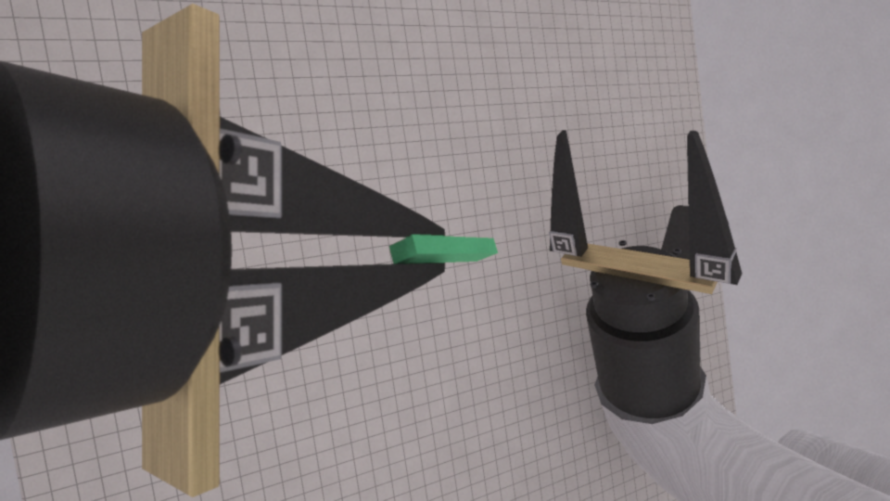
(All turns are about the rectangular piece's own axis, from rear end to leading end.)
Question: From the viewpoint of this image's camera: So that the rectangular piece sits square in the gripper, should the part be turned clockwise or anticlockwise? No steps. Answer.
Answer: Clockwise

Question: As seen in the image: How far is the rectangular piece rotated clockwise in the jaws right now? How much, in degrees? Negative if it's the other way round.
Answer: -19

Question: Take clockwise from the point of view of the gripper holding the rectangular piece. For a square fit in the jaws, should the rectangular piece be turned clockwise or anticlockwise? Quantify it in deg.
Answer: 19° clockwise

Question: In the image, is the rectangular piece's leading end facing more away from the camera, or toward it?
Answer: Away
